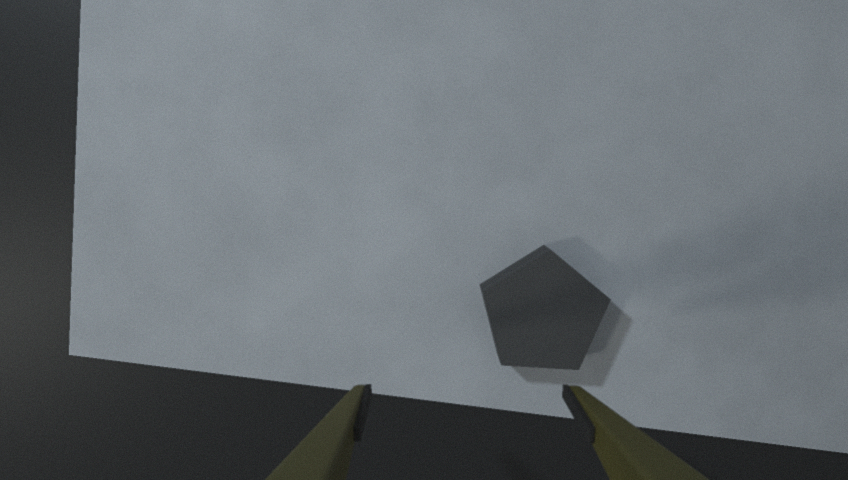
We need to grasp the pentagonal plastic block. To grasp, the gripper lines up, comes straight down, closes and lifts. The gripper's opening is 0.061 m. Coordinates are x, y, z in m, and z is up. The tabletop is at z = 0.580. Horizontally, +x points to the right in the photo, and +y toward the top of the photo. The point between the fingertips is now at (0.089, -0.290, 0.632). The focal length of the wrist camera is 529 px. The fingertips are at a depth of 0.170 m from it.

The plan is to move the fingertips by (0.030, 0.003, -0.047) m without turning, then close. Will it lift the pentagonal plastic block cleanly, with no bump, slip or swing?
Yes

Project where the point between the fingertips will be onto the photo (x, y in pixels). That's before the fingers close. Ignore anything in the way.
(533, 334)
